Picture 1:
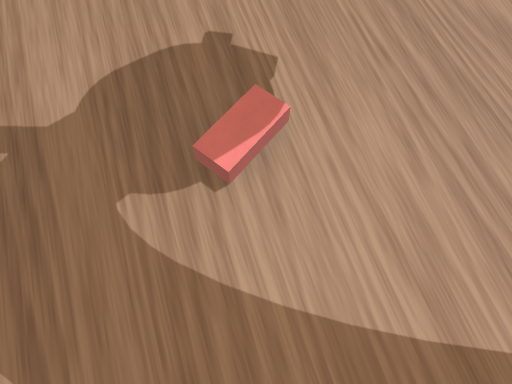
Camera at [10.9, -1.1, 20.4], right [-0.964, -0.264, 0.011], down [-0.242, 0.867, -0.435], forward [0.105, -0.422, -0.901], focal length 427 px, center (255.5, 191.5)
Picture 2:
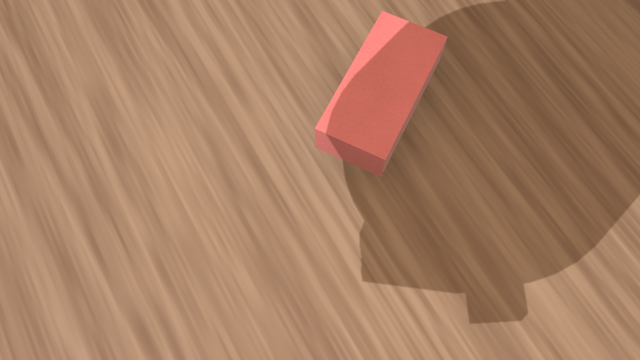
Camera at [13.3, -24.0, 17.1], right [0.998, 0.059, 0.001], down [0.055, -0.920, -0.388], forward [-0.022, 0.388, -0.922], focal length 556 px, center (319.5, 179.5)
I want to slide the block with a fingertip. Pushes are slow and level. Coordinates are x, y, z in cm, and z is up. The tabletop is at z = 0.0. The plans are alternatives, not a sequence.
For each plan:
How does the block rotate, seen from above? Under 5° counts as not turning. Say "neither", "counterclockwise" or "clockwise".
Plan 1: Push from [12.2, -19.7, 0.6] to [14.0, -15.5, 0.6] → neither
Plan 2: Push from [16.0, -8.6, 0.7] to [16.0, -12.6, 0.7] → clockwise
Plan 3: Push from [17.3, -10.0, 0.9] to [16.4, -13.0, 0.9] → clockwise
